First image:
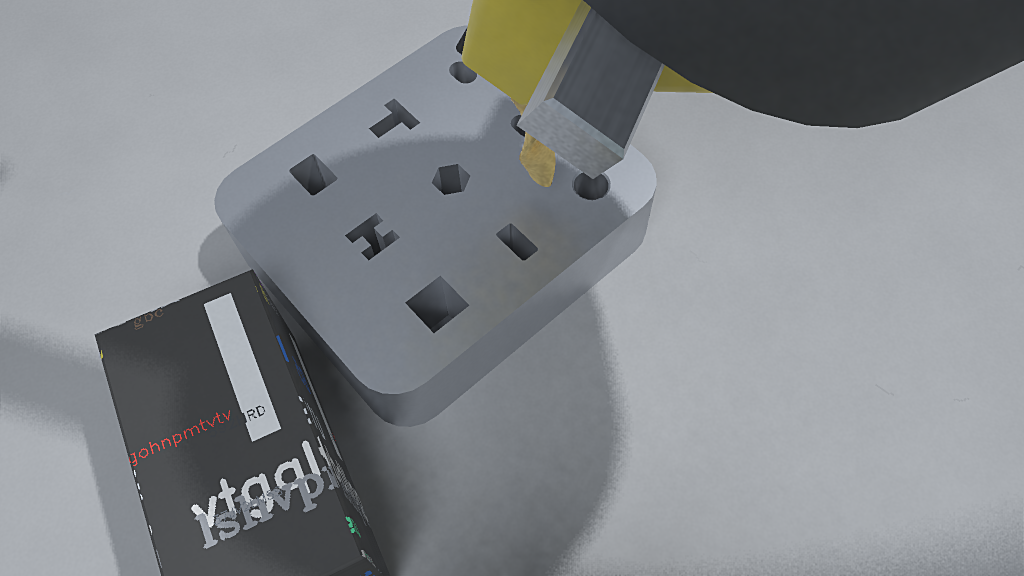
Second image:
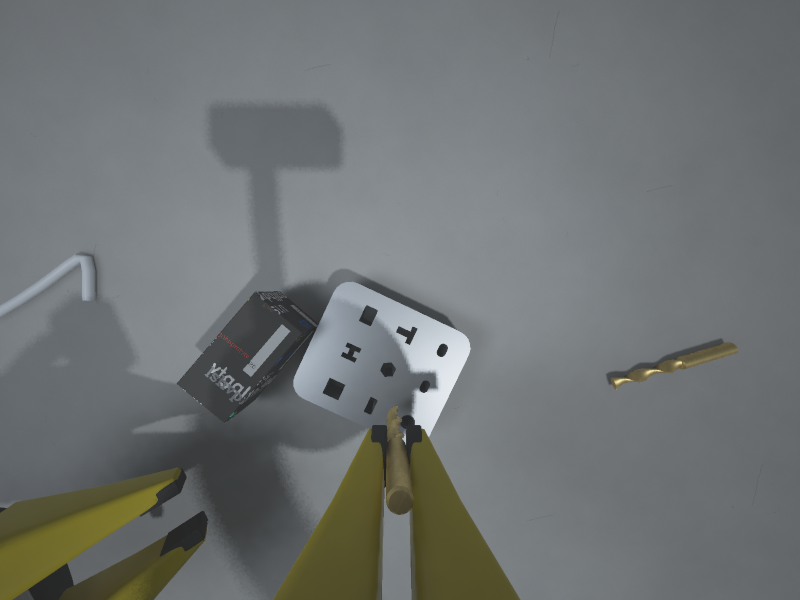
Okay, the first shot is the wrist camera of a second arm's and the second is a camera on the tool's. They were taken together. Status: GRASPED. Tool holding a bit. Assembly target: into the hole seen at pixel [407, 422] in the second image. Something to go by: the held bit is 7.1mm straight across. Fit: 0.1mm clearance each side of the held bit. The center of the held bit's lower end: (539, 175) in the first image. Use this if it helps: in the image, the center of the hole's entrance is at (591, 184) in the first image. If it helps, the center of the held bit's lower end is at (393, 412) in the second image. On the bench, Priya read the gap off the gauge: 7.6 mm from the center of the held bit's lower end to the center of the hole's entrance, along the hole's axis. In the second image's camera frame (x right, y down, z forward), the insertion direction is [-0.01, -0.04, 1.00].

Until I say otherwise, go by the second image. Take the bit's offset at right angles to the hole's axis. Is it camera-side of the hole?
Yes.
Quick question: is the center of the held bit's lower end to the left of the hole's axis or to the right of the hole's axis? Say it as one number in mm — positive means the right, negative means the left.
-6.6
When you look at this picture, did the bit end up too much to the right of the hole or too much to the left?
left
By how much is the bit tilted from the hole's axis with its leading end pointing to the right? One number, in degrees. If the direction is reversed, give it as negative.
-1
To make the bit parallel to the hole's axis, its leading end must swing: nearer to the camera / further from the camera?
nearer
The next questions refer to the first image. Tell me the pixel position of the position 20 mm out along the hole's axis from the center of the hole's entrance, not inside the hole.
(597, 123)
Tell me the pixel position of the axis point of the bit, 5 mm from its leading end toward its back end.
(537, 159)
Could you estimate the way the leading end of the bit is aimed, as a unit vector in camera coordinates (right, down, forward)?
[0.11, 0.51, 0.85]
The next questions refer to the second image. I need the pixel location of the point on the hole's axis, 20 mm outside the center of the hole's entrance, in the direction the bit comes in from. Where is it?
(409, 442)
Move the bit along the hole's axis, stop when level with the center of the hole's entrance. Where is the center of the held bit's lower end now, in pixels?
(393, 405)
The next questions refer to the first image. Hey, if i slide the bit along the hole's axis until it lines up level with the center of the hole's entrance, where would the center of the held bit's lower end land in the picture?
(539, 197)
